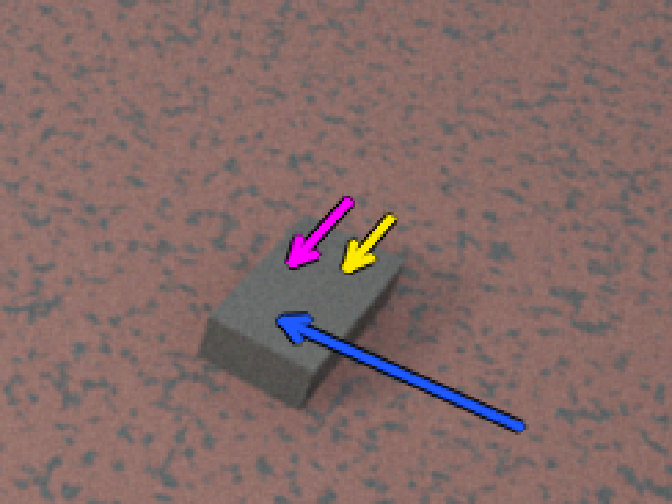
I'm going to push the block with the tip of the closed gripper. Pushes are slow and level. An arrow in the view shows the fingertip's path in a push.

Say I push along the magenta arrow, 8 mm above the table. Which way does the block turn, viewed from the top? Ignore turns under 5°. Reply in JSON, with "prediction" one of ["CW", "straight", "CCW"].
{"prediction": "CCW"}
